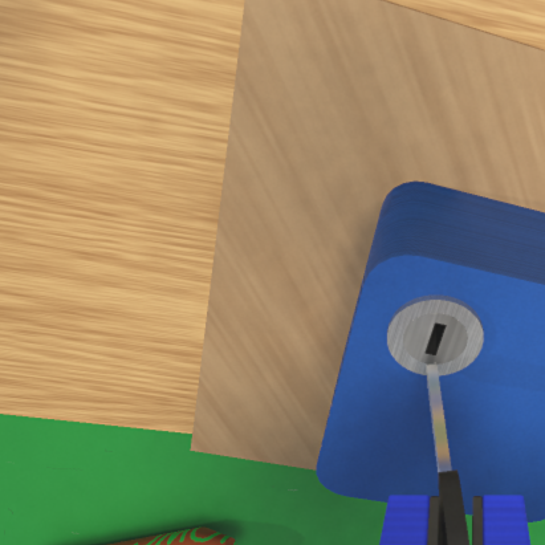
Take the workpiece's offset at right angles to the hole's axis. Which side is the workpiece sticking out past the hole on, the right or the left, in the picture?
left
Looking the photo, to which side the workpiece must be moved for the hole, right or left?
Right
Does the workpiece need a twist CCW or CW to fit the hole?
It needs a 17.0° twist CW.
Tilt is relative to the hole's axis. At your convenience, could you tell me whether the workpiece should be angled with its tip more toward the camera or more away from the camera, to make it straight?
Away
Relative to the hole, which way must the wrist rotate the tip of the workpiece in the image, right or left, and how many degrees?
Right, 6.7 degrees
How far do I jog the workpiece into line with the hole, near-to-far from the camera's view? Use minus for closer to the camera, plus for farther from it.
-7.2 mm
